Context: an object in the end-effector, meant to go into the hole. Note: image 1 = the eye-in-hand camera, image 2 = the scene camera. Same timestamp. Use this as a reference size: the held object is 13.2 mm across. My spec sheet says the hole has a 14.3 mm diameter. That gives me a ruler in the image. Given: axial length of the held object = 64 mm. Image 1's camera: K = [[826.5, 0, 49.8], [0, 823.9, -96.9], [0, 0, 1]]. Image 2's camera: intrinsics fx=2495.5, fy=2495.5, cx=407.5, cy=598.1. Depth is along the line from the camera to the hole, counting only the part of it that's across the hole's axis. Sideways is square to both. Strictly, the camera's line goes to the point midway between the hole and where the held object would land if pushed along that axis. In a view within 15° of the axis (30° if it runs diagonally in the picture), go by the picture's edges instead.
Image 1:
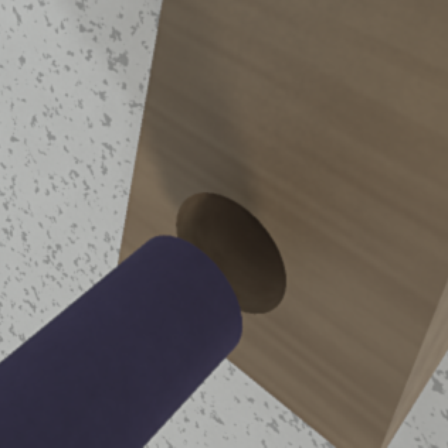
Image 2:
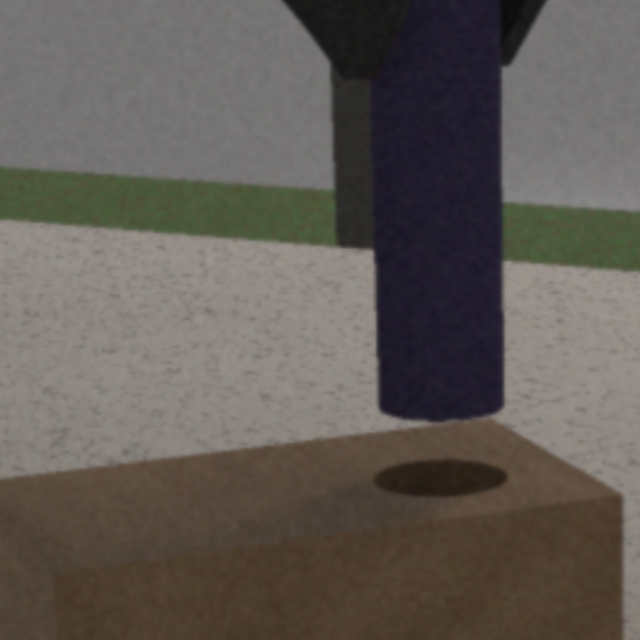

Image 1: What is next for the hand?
It's lined up and straight, so slide it straight in.
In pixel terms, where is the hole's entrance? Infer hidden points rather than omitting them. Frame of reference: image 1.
(228, 252)
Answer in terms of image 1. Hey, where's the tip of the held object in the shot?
(188, 294)
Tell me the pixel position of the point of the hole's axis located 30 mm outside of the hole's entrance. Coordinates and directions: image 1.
(37, 432)
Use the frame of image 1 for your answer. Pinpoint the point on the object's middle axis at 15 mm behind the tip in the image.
(93, 383)
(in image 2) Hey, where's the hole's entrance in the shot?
(440, 477)
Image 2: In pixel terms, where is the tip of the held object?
(441, 405)
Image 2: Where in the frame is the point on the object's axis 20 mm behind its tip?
(437, 215)
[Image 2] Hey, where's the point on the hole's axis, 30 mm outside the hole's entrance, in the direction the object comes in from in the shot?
(434, 193)
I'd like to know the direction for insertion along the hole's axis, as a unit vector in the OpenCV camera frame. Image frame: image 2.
[0.02, 0.95, 0.32]
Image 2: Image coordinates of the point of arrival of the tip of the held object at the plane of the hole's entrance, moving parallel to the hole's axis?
(442, 477)
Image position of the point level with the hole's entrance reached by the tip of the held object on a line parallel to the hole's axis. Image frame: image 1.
(228, 255)
